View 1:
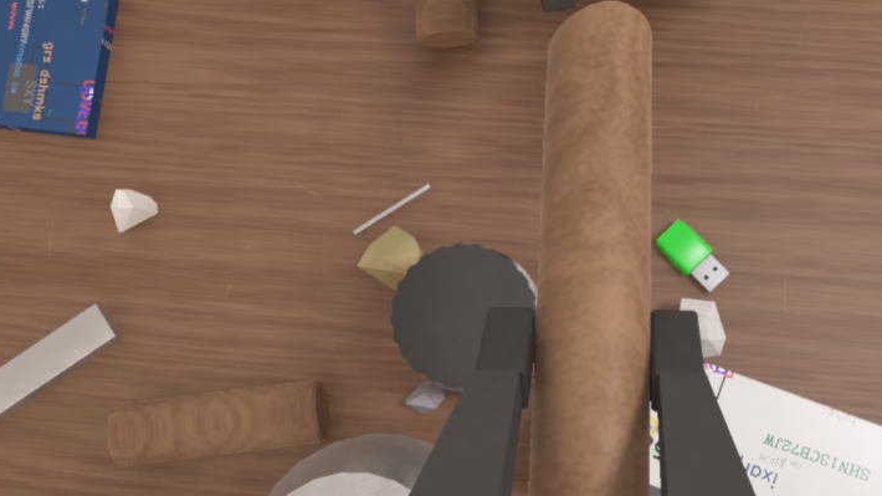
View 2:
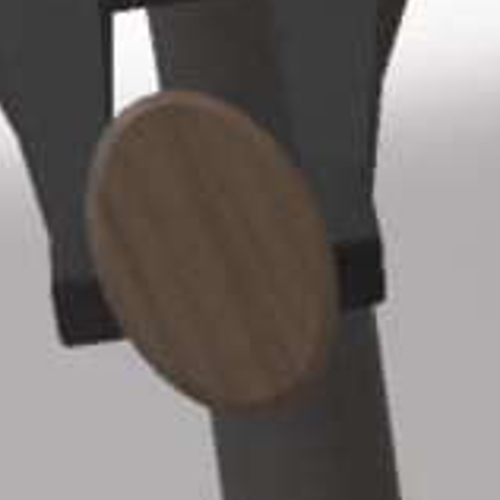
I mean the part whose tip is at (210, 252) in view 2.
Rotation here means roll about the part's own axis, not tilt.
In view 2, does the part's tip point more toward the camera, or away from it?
Toward

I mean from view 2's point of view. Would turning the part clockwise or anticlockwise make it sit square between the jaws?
Clockwise
